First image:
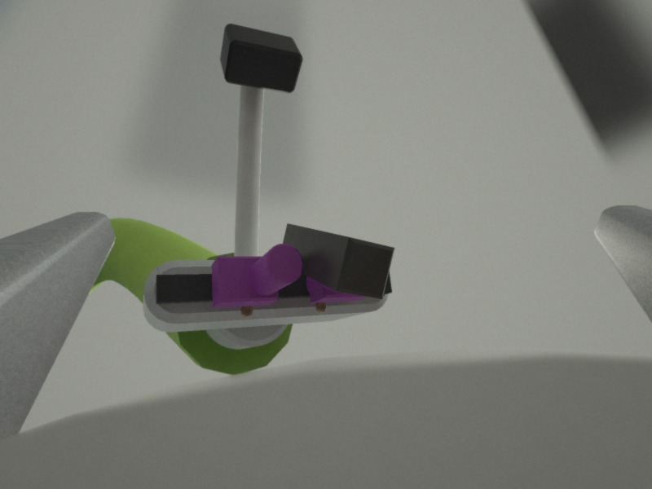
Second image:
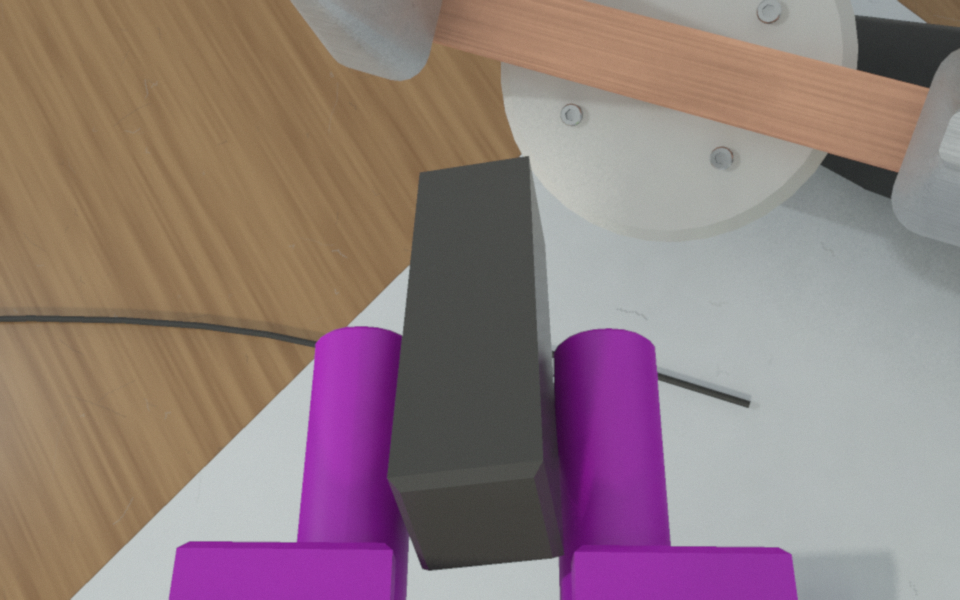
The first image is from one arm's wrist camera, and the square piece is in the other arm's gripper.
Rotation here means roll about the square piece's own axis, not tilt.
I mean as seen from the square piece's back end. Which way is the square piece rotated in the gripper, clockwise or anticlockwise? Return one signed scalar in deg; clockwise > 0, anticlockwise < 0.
-11

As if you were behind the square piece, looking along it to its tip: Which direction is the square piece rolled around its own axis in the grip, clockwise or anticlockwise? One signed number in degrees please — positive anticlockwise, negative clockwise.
11

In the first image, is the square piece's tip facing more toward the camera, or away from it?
toward
